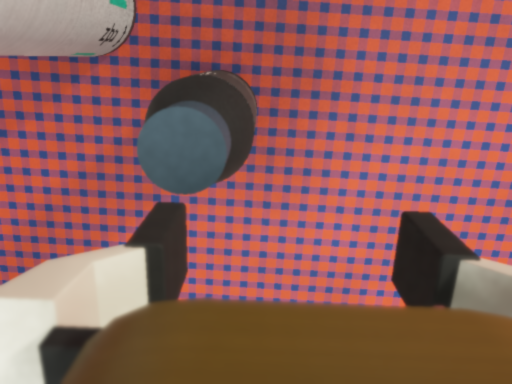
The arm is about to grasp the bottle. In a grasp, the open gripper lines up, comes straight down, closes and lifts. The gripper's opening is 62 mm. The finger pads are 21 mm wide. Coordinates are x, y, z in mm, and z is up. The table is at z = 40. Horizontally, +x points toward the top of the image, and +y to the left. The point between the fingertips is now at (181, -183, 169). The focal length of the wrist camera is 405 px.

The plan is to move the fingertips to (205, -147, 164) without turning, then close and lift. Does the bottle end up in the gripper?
No.

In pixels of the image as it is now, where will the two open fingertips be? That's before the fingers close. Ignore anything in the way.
(65, 157) and (276, 165)

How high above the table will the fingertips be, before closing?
124 mm

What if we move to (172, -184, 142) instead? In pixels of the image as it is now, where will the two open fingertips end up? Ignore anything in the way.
(206, 230) and (374, 237)
